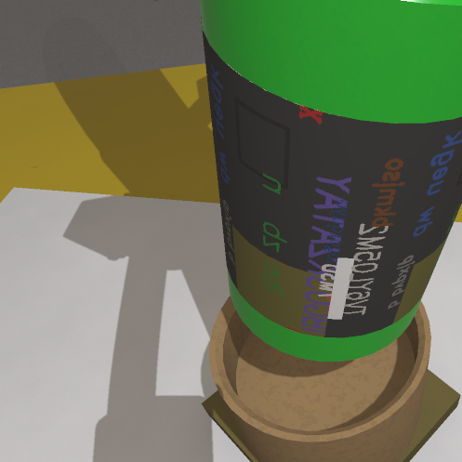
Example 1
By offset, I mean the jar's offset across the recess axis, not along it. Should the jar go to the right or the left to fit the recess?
It should go to the left.

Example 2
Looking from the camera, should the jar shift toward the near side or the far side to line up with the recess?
Near side

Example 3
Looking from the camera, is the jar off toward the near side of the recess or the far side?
Far side

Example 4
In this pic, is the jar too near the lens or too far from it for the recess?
Too far

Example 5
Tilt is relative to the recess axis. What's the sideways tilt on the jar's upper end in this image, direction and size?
Right, 9°

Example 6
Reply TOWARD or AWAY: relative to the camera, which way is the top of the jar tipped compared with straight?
TOWARD
